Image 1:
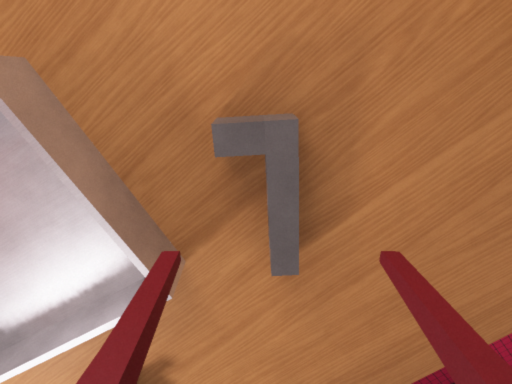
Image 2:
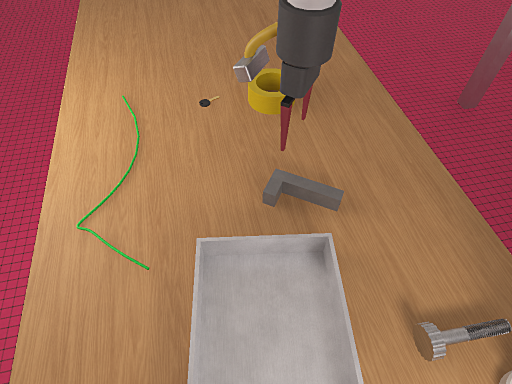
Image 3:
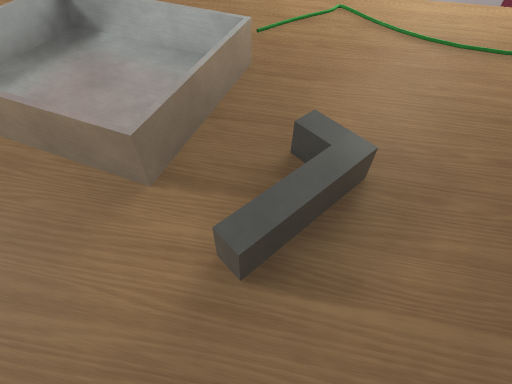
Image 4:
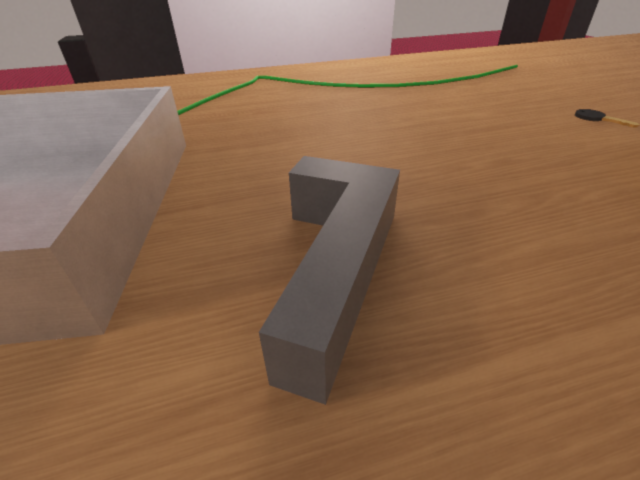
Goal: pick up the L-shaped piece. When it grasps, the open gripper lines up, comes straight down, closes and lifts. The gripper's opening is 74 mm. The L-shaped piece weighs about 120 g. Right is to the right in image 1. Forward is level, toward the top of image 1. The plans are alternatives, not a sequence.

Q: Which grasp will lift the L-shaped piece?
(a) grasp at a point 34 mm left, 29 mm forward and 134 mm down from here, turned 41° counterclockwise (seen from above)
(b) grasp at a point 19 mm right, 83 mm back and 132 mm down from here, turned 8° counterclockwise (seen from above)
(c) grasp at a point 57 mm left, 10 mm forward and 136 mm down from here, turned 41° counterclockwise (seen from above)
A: (b)

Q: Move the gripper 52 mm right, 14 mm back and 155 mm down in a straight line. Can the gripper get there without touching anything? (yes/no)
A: no

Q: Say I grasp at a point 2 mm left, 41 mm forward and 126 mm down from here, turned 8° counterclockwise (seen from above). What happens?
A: The fingers miss it, and close on air.

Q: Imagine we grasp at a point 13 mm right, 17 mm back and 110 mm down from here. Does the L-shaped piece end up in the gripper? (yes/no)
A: no

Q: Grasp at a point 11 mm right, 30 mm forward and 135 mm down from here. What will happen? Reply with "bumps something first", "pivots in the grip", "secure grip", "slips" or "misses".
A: bumps something first
